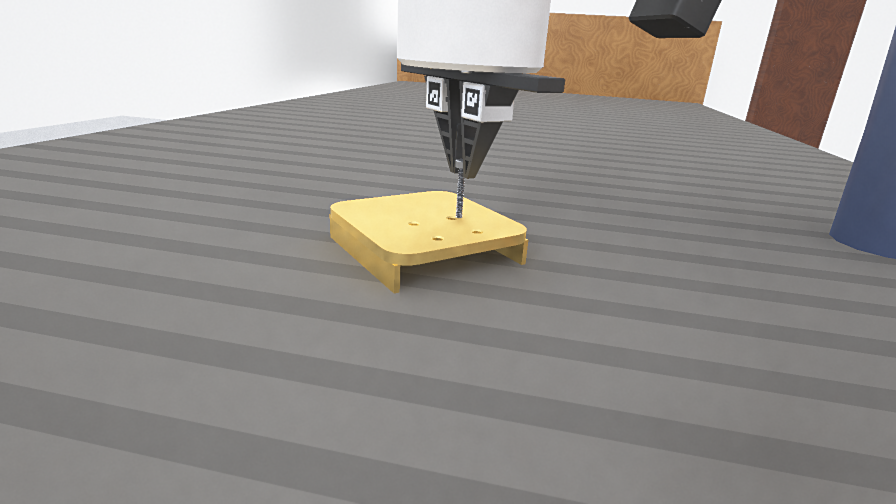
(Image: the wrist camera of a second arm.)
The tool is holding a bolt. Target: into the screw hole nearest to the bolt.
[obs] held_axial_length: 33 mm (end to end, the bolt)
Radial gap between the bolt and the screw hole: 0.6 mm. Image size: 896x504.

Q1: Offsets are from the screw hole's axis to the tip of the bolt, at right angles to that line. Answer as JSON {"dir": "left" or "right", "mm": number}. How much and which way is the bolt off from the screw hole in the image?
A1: {"dir": "right", "mm": 3.9}
